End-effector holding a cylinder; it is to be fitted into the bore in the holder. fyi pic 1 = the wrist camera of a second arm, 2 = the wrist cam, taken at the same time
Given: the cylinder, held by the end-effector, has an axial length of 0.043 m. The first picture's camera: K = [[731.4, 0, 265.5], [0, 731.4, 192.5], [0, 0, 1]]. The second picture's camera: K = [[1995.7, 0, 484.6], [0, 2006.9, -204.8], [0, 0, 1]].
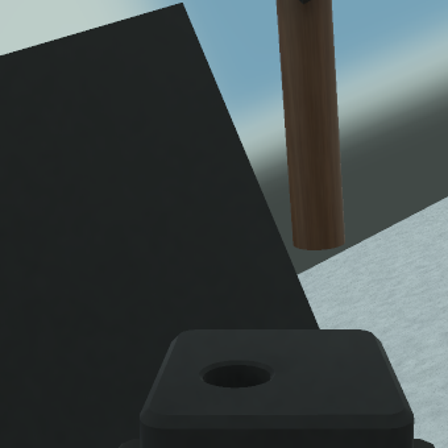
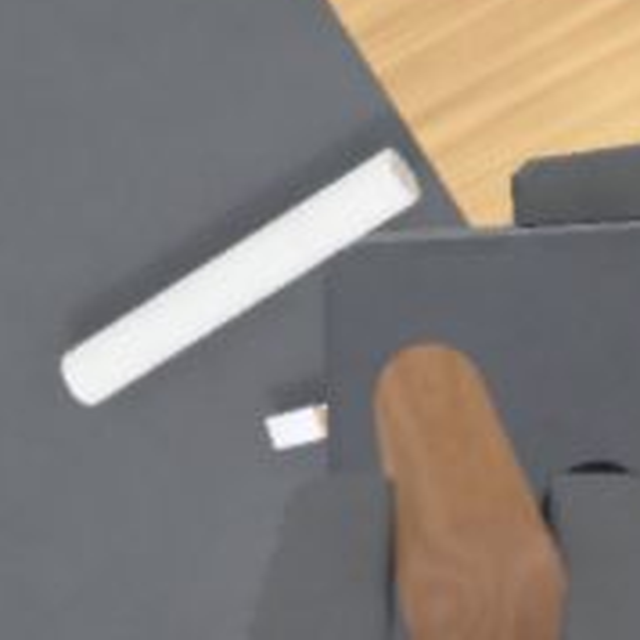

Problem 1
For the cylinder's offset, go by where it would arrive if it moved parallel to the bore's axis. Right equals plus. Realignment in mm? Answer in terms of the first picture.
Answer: -10.9 mm
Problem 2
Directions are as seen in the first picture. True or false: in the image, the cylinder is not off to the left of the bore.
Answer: True
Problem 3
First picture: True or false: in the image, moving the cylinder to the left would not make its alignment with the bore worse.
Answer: True
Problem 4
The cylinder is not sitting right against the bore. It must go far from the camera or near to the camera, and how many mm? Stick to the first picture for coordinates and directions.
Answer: Near to the camera, by 11.4 mm.
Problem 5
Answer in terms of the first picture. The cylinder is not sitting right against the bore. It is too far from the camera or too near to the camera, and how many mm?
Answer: Too far from the camera, by 11.4 mm.
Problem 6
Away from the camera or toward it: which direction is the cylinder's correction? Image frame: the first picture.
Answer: Toward the camera.
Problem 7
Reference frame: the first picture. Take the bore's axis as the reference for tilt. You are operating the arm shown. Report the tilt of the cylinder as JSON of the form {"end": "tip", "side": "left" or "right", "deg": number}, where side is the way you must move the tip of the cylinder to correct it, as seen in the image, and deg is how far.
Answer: {"end": "tip", "side": "left", "deg": 4}
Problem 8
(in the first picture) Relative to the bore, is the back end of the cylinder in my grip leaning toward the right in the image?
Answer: No
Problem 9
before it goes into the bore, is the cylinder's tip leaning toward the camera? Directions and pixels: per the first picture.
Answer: no
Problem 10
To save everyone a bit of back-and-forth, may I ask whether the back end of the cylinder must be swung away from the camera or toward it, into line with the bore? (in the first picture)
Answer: Away
